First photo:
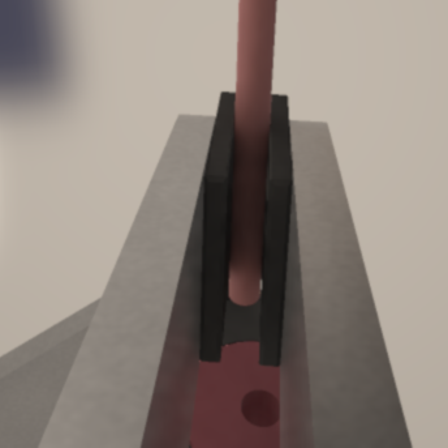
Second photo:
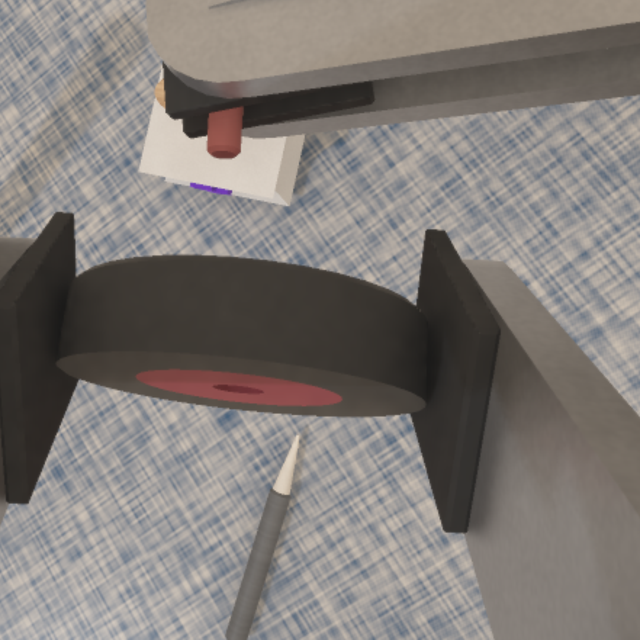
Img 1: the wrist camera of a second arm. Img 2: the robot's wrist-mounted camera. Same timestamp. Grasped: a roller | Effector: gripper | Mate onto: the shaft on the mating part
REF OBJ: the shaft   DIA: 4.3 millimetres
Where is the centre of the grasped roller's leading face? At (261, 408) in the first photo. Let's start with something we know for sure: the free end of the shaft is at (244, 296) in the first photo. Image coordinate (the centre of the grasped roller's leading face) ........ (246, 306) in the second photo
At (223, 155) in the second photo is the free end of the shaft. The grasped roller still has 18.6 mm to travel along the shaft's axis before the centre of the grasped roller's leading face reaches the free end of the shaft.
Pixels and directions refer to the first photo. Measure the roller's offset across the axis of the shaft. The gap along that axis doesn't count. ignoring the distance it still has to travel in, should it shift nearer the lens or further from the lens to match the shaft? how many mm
further from the lens, 3.0 mm

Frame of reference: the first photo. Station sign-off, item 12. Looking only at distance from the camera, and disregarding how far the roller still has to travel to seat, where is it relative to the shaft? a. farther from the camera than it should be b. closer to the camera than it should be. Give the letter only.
b

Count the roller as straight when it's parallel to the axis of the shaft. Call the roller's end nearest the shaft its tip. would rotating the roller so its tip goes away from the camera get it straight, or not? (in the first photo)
yes

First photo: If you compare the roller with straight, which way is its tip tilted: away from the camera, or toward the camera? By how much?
Toward the camera, 2 degrees

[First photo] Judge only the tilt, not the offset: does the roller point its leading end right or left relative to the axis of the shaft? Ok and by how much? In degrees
5° right

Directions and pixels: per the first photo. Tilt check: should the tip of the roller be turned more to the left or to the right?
left

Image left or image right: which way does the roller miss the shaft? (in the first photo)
Image right

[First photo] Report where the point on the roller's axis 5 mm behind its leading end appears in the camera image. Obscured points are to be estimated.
(256, 429)

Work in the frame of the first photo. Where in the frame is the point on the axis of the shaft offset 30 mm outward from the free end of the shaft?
(237, 438)

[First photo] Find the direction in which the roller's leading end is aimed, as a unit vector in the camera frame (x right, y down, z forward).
[0.11, -0.88, -0.47]

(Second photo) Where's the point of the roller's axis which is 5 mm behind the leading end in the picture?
(242, 347)

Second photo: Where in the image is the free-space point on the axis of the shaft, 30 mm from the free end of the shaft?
(209, 400)

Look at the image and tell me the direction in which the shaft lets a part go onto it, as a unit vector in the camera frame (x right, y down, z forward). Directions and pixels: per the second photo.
[0.06, -0.96, 0.27]

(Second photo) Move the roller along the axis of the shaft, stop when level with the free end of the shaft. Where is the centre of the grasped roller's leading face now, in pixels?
(252, 162)

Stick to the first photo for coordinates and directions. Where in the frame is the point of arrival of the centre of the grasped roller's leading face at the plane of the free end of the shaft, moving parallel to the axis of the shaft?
(267, 314)

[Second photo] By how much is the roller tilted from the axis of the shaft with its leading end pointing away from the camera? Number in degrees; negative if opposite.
5

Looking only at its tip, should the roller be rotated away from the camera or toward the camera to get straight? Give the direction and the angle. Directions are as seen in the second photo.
Toward the camera, 5°
